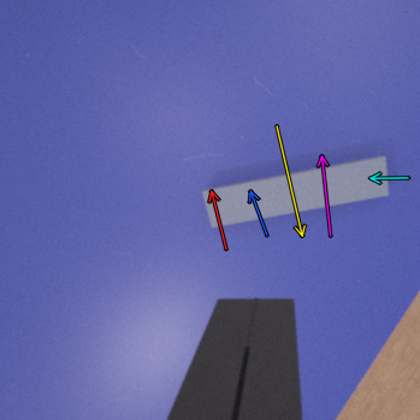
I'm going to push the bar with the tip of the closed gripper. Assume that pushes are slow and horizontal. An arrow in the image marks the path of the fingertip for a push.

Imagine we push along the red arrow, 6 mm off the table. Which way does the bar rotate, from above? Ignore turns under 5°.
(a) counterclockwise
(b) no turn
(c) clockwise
c
